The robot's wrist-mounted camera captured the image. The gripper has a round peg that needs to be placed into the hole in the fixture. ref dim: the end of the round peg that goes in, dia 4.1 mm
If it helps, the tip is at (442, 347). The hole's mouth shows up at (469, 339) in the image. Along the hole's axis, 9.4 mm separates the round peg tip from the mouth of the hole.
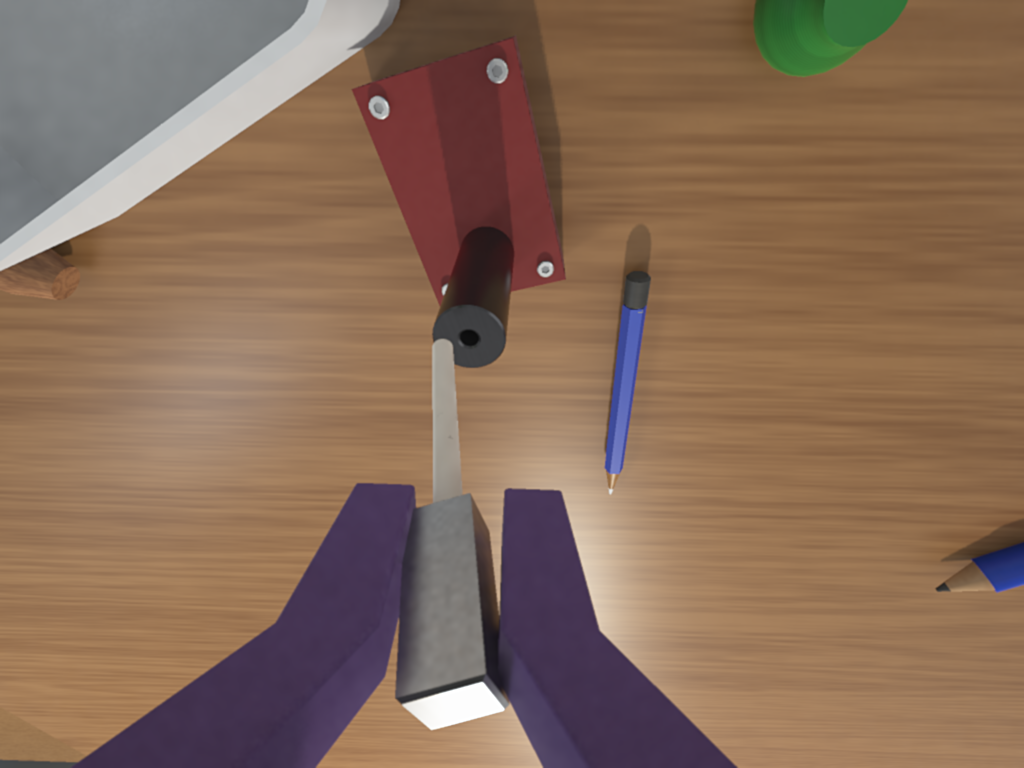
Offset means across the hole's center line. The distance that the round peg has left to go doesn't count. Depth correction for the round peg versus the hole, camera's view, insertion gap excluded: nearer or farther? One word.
farther
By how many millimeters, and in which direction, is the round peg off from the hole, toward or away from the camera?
2 mm toward the camera
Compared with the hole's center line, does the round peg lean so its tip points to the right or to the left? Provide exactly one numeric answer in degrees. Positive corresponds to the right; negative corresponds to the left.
-10
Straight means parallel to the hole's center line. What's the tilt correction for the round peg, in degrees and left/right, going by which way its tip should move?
10° right
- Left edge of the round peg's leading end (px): (432, 346)
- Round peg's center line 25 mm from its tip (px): (445, 430)
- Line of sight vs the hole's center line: 33 deg
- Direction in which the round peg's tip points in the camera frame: [-0.15, -0.60, 0.78]
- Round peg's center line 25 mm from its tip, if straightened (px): (418, 431)
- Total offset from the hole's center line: 6 mm
